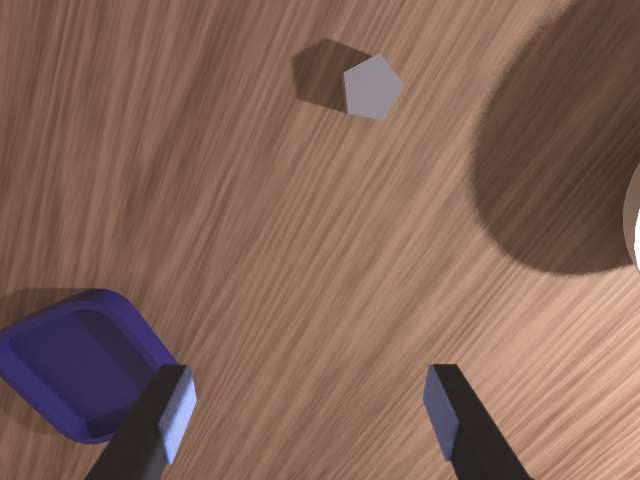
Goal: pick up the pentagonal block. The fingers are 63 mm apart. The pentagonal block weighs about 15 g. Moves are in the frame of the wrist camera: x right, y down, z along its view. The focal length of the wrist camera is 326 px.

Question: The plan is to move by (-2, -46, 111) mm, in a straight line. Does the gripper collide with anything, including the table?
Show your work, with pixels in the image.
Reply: Path of the gripper's tip: (310, 382) to (311, 228)
Height above the table: 178 mm to 58 mm
Nothing is in the way.
Answer: No
